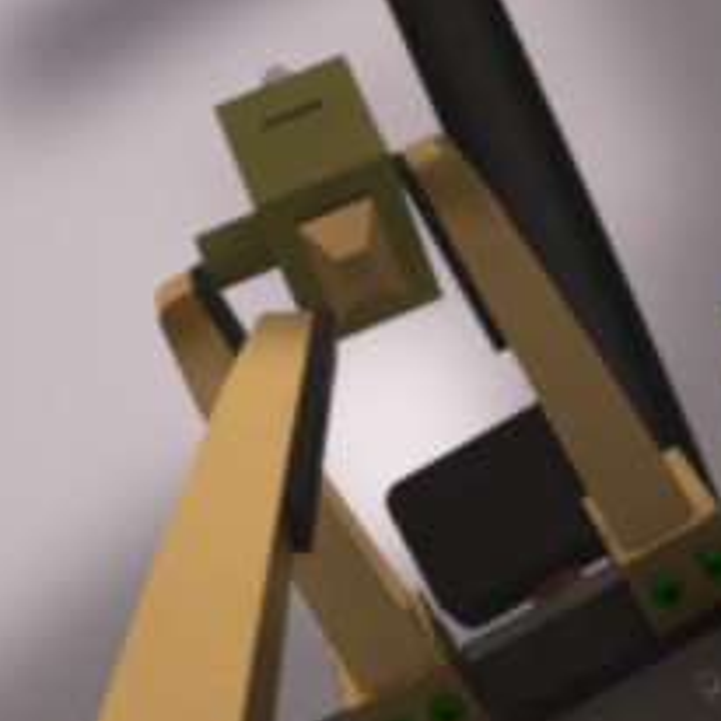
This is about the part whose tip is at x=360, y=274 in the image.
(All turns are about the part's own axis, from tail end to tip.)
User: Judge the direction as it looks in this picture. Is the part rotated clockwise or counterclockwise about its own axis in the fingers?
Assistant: clockwise
